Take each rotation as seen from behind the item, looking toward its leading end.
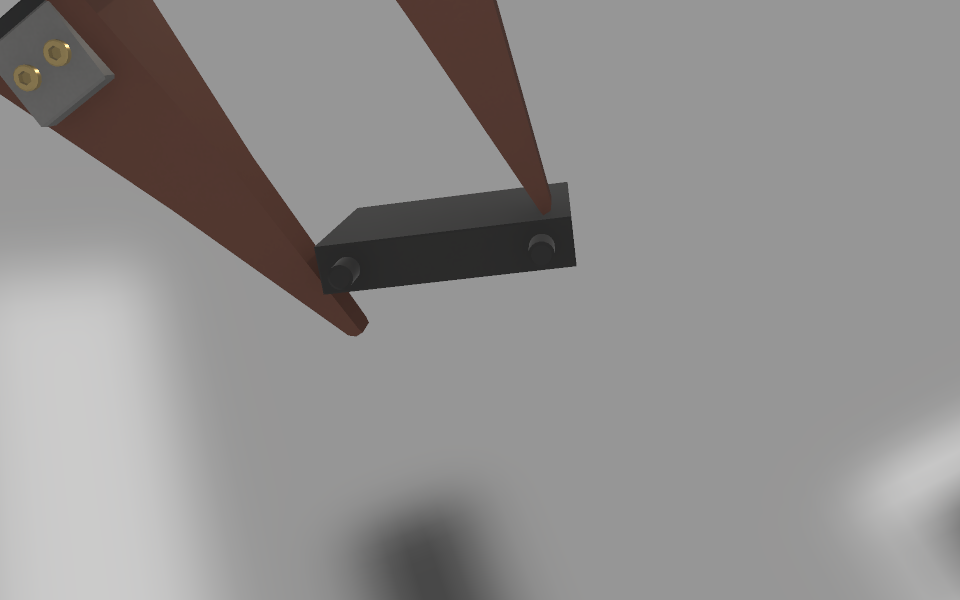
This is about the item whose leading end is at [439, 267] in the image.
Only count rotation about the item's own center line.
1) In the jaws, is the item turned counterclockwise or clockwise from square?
Counterclockwise

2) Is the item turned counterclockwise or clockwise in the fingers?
Counterclockwise
